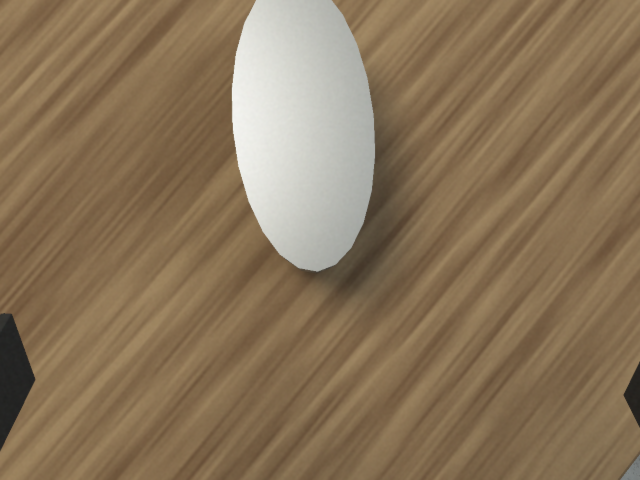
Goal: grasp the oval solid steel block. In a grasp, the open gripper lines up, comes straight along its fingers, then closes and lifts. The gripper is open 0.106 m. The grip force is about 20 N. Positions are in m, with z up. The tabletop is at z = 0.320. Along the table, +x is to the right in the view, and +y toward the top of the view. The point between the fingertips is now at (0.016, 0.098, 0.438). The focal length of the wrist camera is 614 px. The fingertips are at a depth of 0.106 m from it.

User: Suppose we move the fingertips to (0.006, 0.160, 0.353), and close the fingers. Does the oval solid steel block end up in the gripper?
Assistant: Yes.
